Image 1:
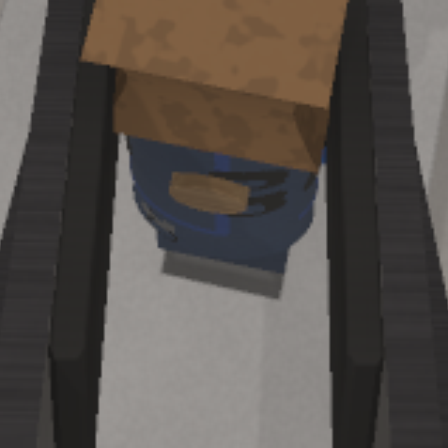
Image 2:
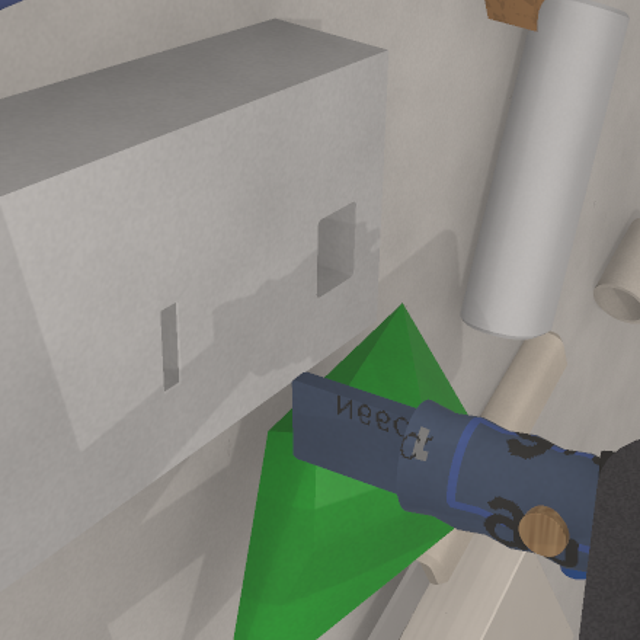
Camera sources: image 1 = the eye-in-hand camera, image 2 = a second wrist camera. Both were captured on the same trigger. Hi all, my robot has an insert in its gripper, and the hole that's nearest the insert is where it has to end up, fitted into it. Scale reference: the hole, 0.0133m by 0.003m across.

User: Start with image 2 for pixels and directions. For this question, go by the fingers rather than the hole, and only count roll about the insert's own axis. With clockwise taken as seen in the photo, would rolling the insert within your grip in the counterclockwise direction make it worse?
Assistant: No

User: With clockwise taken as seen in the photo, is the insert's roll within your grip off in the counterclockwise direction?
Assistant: No

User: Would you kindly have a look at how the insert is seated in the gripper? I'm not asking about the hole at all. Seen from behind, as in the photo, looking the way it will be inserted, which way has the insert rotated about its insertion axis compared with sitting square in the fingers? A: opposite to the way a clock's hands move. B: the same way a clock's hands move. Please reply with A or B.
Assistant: B

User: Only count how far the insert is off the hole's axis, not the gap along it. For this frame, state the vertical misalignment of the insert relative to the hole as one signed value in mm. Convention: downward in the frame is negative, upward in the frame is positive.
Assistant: -2.4 mm

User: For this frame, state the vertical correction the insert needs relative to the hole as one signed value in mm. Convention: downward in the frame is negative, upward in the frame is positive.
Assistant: +2.4 mm

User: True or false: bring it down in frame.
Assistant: False

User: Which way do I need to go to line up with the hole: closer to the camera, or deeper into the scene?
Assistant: Deeper into the scene.

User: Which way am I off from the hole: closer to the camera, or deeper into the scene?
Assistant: Closer to the camera.
